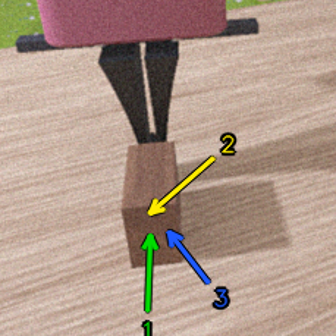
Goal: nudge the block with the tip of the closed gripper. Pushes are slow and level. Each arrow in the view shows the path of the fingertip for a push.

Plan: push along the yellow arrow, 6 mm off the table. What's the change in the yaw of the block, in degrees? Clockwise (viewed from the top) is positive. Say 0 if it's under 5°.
-34
